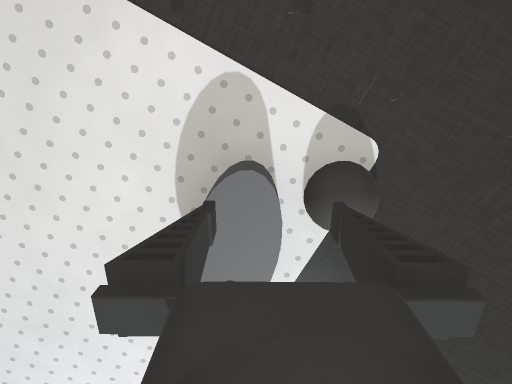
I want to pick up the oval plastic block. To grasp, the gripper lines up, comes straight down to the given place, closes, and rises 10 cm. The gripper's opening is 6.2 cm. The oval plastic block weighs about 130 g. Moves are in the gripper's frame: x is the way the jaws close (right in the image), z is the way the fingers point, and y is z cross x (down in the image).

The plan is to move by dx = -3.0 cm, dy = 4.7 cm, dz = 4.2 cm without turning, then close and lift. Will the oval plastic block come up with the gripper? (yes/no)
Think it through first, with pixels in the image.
Open fingertips: (185, 250) and (270, 251)
Their height above the table: 0.9 cm
Way in: a finger hits the oval plastic block at (272, 274).
Answer: no

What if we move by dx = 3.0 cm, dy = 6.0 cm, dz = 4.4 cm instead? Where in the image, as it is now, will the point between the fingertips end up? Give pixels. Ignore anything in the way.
(307, 265)

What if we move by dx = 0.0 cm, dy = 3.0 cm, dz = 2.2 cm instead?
(270, 244)

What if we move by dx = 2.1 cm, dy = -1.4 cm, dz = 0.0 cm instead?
(314, 193)

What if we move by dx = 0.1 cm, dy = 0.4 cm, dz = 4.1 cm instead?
(271, 196)

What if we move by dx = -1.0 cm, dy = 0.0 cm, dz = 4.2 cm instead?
(255, 190)

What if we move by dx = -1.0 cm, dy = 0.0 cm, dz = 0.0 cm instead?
(255, 216)

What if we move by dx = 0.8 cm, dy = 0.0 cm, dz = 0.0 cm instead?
(287, 216)

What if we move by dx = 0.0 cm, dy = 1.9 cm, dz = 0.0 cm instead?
(272, 248)
